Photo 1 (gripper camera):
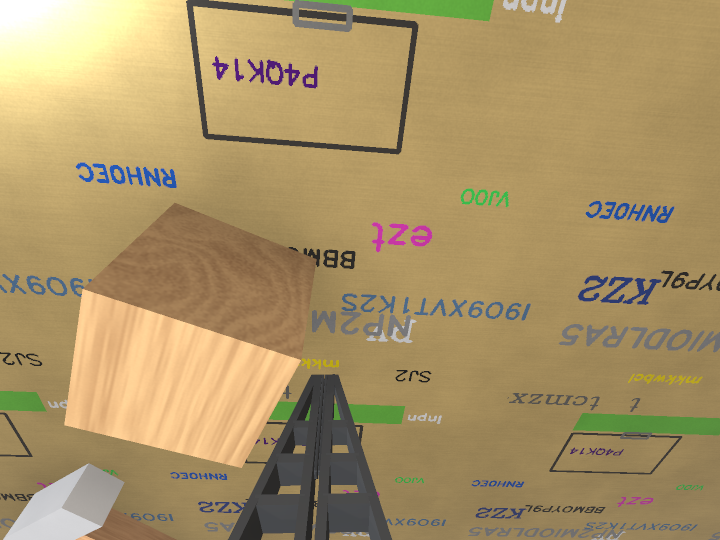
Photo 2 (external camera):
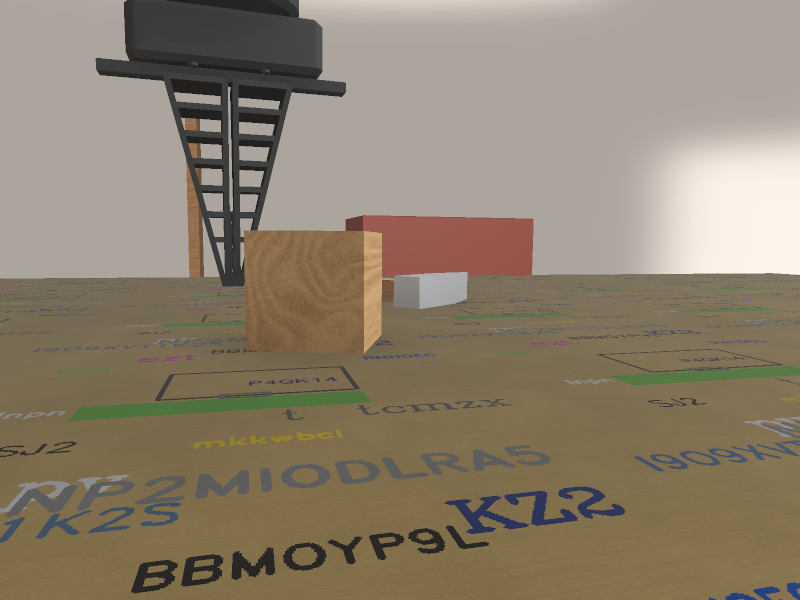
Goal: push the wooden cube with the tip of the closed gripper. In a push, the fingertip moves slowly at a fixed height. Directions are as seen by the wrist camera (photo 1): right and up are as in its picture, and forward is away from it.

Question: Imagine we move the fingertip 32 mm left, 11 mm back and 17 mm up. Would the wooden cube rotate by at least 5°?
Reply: No

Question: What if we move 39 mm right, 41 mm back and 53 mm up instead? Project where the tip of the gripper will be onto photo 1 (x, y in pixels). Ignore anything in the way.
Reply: (448, 234)

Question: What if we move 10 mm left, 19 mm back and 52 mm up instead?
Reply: (290, 241)

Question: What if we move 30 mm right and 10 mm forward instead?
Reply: (398, 371)

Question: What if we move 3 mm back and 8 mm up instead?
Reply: (324, 359)
